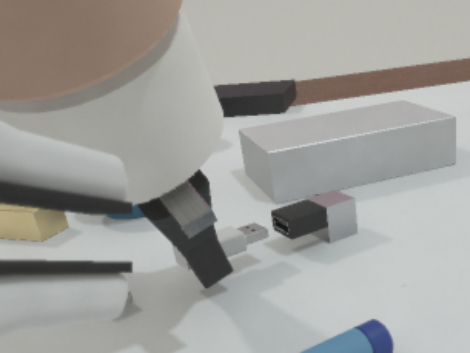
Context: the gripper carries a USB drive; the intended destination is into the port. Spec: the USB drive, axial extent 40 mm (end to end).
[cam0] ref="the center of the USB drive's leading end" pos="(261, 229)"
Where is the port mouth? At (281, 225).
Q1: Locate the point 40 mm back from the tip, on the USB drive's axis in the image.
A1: (181, 258)

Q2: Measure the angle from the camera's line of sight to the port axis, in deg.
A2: 64°

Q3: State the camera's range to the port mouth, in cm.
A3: 28.4 cm

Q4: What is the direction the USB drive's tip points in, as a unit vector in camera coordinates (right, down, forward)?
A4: [0.79, -0.33, 0.51]

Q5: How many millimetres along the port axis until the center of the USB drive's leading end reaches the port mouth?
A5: 11 mm

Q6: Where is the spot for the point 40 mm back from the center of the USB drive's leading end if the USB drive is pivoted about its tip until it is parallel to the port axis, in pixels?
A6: (180, 257)

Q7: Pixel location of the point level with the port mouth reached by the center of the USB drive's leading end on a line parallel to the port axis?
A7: (282, 222)

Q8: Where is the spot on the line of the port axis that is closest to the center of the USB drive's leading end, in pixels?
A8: (260, 232)

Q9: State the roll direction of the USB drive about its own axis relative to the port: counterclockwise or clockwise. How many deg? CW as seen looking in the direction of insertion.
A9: Unclear from this view: somewhere between 14° clockwise and 14° counterclockwise. A closer look or another angle would help.

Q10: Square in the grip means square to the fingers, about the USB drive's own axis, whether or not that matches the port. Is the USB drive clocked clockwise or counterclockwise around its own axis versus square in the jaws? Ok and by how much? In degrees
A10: Unclear from this view: somewhere between 5° counterclockwise and 33° counterclockwise. A closer look or another angle would help.

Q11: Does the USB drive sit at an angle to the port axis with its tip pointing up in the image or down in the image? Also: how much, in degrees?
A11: Up, 1°

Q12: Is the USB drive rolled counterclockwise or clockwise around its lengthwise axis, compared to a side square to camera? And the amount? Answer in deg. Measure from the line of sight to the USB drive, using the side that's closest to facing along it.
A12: Unclear from this view: somewhere between 43° clockwise and 15° clockwise. I'd look again from closer, or from another side.
